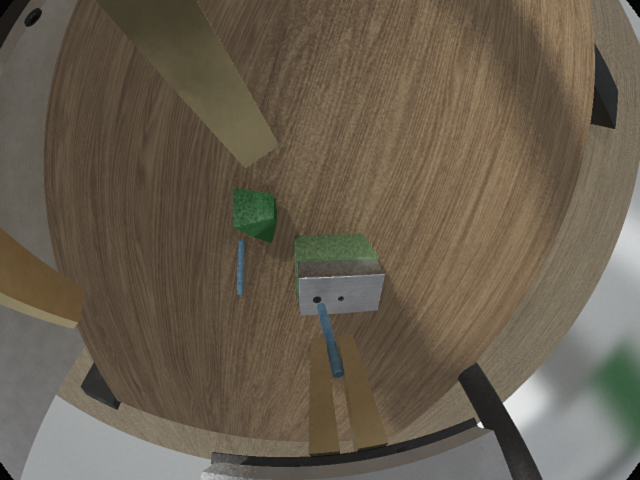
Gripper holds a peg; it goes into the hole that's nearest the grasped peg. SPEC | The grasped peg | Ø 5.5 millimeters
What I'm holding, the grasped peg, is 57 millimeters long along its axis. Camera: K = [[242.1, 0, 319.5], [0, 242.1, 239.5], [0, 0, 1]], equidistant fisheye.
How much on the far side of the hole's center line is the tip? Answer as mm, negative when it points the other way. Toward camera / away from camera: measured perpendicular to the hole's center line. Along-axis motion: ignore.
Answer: -1.3
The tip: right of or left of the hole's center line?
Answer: right
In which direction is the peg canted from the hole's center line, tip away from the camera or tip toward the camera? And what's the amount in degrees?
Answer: away, 5.6°
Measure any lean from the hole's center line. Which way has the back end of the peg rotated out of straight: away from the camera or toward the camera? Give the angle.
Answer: Toward the camera, 5.6°
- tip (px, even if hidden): (321, 306)
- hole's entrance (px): (317, 299)
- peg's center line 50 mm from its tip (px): (335, 363)
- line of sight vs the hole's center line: 39.3°
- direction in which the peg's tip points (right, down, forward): [-0.14, -0.32, 0.94]
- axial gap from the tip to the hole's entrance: 8.6 mm
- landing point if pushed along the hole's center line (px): (319, 298)
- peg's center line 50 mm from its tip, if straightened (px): (332, 370)
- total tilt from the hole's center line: 6.1°
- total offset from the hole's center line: 2.3 mm
